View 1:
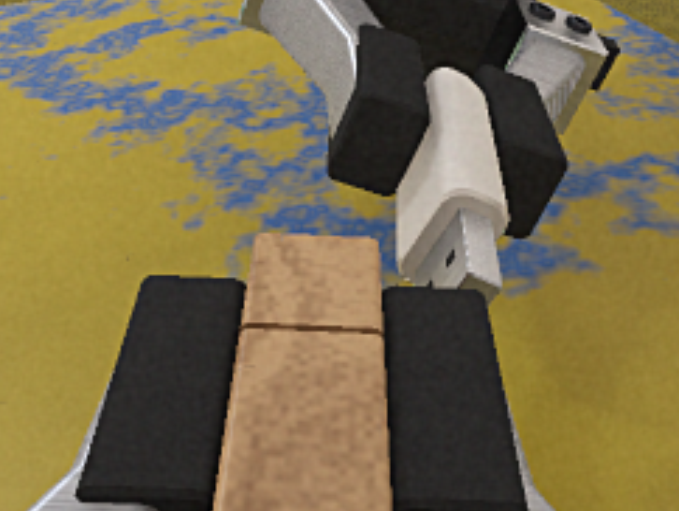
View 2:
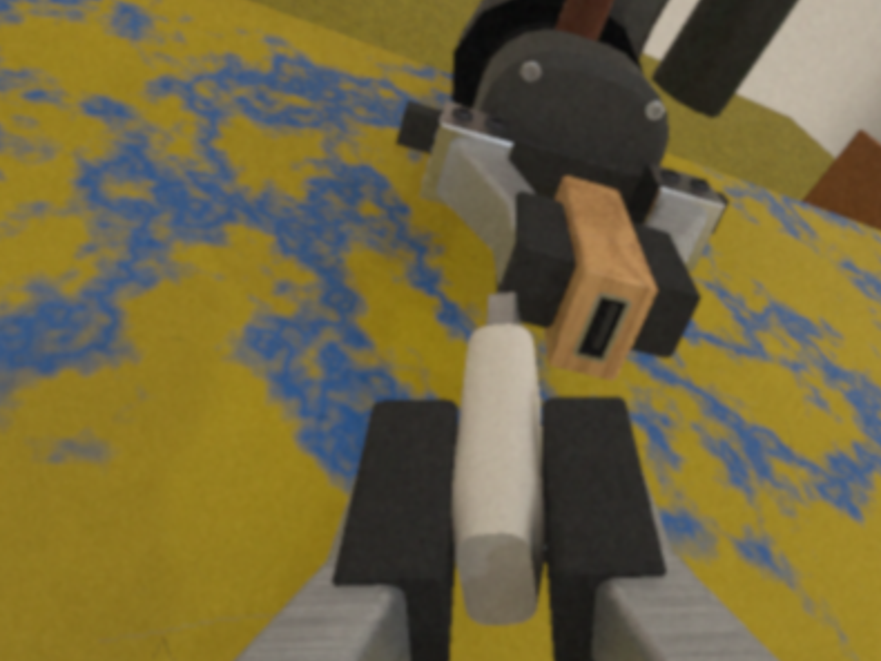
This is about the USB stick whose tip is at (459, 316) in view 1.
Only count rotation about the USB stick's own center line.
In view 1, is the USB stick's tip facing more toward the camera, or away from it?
toward

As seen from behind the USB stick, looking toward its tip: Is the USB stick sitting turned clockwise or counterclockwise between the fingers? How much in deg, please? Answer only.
counterclockwise, 6.2°

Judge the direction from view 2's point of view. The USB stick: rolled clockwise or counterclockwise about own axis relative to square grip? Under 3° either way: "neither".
counterclockwise

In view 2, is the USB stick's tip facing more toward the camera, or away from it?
away

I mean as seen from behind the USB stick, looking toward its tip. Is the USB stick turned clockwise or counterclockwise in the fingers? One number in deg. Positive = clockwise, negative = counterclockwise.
-6.2

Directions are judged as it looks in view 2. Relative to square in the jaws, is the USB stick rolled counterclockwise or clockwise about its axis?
counterclockwise
